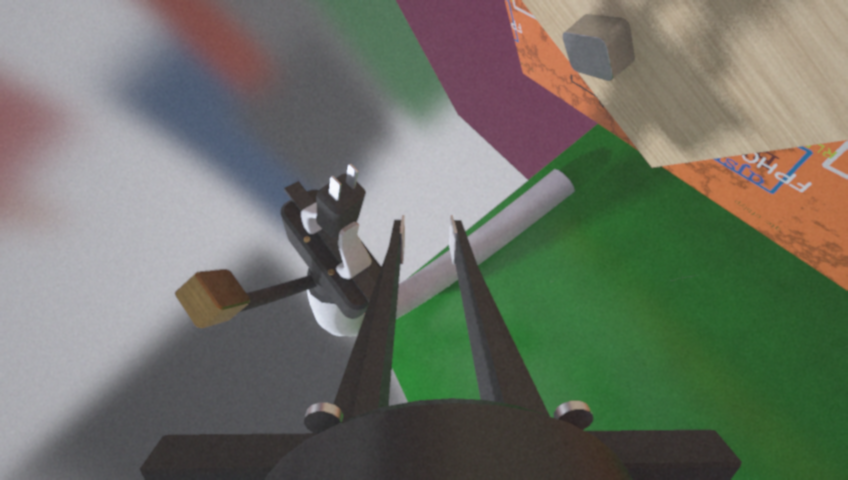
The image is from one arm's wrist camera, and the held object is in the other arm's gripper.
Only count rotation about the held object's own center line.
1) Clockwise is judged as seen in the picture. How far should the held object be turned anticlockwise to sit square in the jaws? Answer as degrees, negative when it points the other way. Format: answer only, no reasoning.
-8.4
